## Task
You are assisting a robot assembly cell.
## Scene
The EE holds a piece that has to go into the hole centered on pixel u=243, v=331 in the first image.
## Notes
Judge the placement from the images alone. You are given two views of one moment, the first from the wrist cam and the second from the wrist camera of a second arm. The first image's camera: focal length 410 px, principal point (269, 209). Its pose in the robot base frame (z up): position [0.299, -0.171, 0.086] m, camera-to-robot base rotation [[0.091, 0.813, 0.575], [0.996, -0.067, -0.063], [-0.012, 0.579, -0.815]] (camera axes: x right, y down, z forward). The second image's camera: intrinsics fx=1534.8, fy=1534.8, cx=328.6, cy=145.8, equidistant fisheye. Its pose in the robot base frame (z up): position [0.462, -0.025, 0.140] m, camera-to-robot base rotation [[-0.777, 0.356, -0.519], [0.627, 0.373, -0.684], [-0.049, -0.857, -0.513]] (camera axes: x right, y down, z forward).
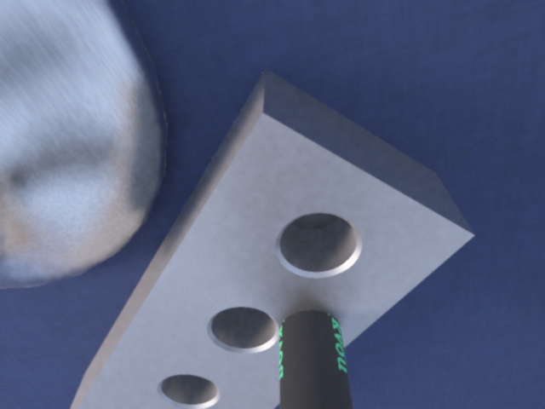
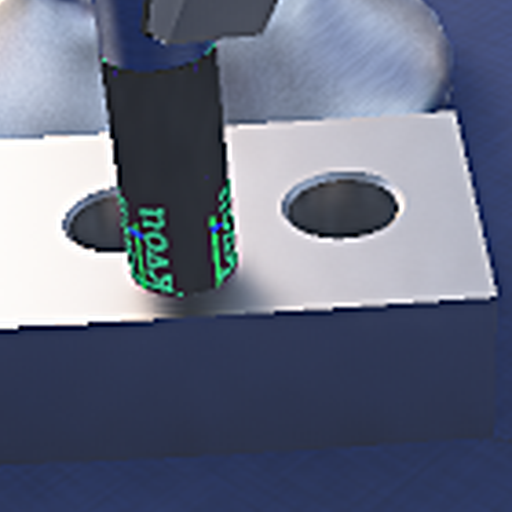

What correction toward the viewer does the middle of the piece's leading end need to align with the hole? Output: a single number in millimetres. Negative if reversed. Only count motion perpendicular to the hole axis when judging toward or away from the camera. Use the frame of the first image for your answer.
-1.0

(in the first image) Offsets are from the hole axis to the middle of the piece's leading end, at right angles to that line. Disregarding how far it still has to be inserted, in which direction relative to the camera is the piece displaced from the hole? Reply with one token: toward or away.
toward
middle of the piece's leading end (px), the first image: (309, 329)
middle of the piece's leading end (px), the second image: (183, 265)
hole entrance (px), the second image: (122, 217)
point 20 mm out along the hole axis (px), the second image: (105, 92)
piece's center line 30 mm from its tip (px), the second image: (159, 64)
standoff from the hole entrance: 0.1 mm
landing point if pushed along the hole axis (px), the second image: (183, 266)
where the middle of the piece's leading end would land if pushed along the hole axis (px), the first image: (309, 329)
